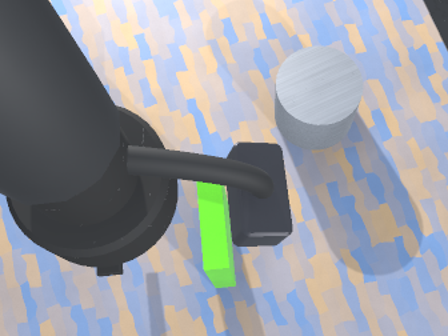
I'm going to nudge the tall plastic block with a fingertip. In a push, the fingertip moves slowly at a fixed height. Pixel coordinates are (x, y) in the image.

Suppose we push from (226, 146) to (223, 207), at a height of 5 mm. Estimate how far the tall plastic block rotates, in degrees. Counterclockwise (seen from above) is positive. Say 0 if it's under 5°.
0
